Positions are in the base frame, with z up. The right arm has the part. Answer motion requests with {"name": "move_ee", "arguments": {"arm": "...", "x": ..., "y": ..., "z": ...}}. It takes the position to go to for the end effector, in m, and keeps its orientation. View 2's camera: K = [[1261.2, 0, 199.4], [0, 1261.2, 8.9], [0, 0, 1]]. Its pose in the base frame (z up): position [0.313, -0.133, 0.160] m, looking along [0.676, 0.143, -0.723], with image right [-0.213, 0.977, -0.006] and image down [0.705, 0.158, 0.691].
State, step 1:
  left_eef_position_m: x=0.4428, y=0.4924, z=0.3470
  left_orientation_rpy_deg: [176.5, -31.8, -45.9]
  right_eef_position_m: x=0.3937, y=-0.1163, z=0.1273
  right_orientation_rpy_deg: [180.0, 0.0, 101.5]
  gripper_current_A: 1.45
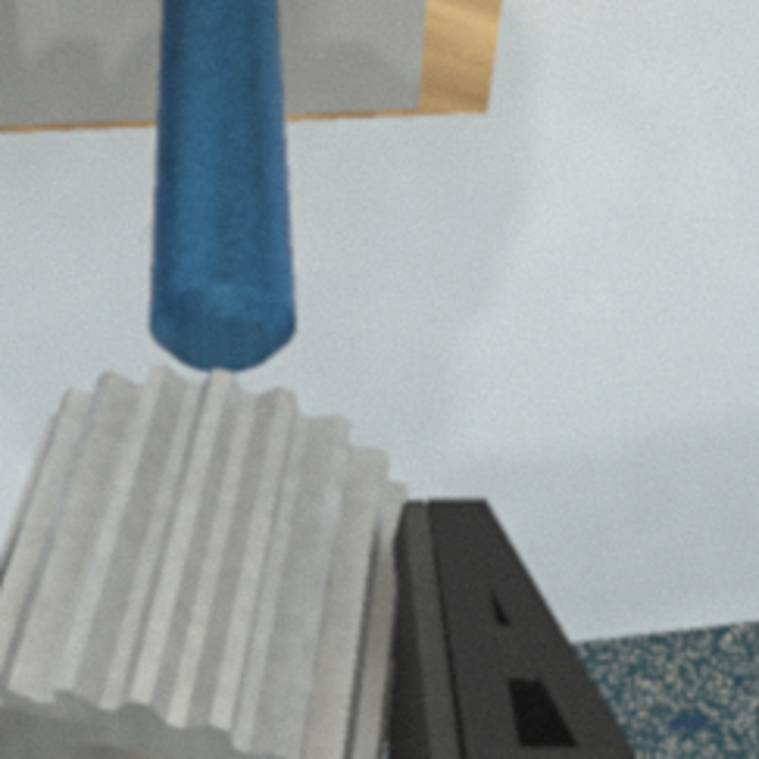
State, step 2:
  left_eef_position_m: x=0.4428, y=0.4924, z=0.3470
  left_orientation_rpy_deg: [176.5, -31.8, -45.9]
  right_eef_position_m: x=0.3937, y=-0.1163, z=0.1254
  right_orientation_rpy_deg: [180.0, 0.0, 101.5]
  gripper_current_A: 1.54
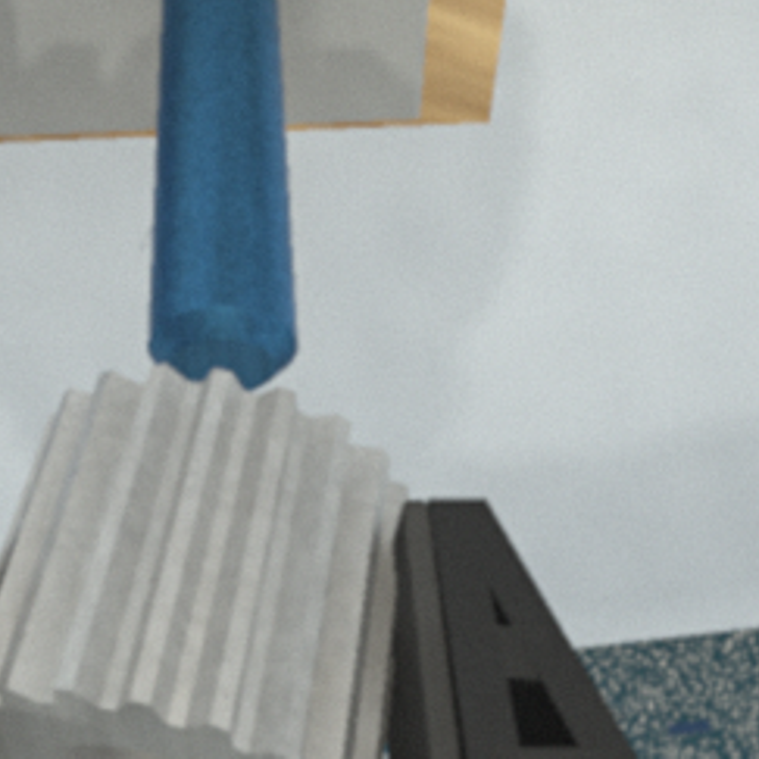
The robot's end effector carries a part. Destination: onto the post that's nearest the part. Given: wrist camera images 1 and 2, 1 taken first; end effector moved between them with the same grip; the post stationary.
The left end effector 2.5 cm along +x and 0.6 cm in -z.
{"name": "move_ee", "arguments": {"arm": "left", "x": 0.4678, "y": 0.4924, "z": 0.3410}}
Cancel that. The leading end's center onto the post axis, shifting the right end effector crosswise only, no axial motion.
{"name": "move_ee", "arguments": {"arm": "right", "x": 0.3963, "y": -0.1157, "z": 0.1254}}
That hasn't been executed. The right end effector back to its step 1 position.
{"name": "move_ee", "arguments": {"arm": "right", "x": 0.3937, "y": -0.1163, "z": 0.1273}}
